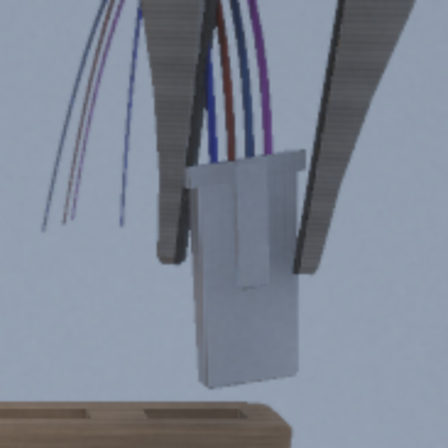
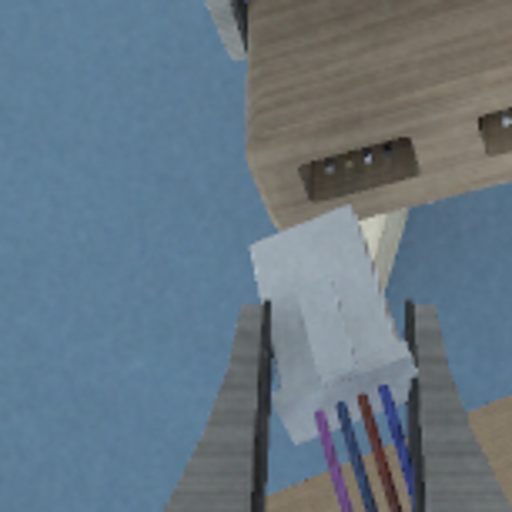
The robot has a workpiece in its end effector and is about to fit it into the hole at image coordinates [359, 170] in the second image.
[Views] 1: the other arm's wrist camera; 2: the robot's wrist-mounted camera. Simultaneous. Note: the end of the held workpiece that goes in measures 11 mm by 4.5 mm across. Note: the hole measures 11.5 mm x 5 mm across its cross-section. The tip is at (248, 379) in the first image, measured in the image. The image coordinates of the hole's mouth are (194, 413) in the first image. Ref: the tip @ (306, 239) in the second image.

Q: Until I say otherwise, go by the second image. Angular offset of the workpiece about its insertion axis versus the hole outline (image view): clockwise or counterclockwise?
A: counterclockwise

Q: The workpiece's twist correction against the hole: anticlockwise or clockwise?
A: The twist correction is clockwise.
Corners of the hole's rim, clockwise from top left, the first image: (142, 408), (239, 408), (249, 418), (148, 418)
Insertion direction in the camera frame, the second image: [-0.03, -0.67, 0.74]
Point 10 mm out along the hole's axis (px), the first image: (202, 325)

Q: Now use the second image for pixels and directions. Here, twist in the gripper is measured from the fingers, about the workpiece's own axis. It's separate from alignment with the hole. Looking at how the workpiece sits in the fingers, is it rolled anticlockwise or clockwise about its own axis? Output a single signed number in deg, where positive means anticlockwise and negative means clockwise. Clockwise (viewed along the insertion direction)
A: 20
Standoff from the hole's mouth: 3.1 mm
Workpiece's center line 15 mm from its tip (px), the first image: (243, 246)

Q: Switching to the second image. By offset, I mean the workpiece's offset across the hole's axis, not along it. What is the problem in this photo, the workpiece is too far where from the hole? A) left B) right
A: A

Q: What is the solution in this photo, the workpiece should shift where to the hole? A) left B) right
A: B

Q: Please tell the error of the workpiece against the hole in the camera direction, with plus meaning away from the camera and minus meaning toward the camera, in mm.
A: +5.8 mm

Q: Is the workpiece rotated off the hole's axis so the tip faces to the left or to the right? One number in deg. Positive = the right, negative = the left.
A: -8

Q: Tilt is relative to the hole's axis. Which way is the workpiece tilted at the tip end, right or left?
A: Left
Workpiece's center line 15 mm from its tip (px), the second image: (333, 334)
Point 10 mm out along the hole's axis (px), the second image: (365, 233)
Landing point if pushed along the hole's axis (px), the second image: (305, 220)
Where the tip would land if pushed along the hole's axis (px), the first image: (245, 405)
